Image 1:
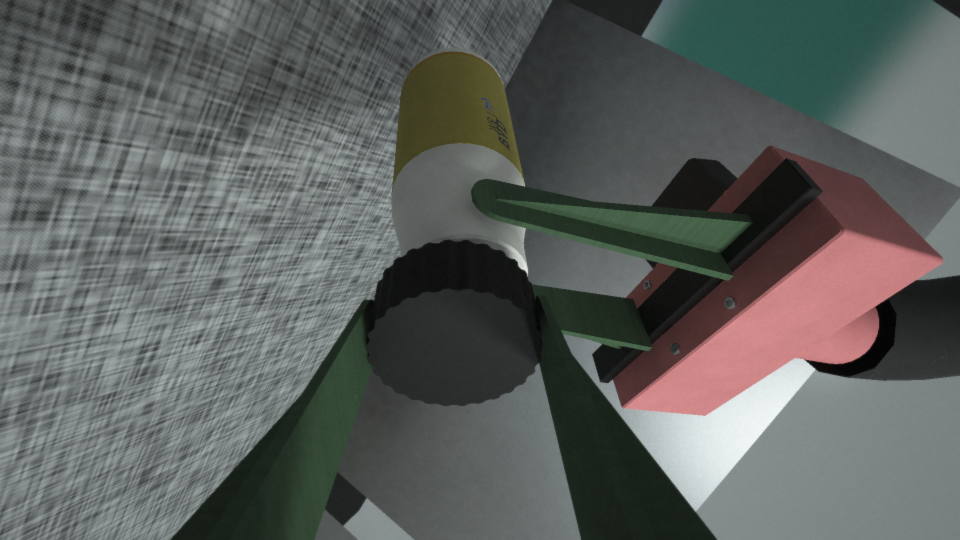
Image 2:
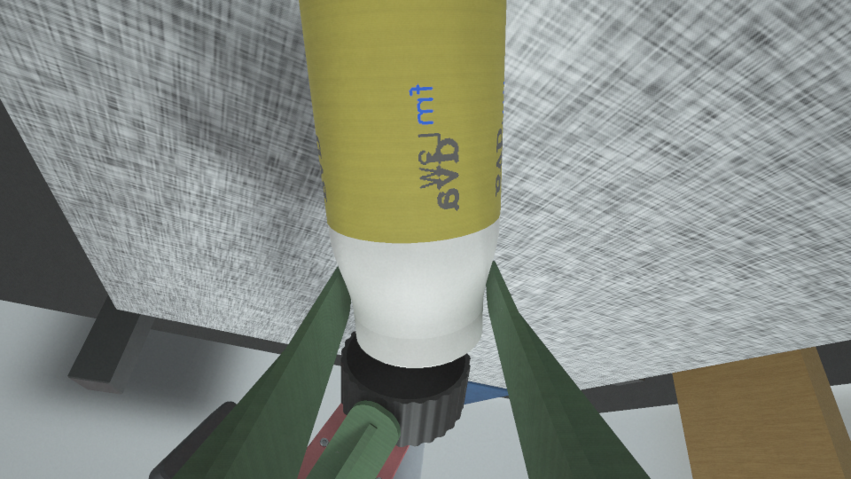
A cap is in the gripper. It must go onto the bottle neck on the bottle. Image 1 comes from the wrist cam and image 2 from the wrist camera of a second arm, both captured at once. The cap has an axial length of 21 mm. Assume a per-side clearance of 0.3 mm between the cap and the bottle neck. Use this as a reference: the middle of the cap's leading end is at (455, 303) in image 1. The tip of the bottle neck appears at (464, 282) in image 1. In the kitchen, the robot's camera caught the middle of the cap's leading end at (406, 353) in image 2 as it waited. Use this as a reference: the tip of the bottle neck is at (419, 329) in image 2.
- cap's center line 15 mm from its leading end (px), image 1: (455, 339)
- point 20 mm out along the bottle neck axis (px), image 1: (467, 330)
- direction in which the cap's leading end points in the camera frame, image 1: [-0.05, -0.64, 0.77]
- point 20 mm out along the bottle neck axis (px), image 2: (421, 374)
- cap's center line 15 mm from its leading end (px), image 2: (403, 383)
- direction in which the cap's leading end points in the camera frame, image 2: [0.09, -0.90, -0.43]
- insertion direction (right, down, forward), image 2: [-0.04, -0.93, -0.36]
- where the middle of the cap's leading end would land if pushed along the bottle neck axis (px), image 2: (404, 320)
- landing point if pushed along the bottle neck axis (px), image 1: (453, 268)
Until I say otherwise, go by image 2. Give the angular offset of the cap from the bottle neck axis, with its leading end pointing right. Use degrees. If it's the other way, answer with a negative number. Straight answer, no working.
7
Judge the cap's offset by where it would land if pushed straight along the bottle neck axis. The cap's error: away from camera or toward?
Away from the camera.
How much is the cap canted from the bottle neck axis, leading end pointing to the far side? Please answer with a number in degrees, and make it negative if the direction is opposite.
-5
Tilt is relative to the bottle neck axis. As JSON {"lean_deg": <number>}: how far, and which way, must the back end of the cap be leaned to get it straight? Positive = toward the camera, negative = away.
{"lean_deg": 5}
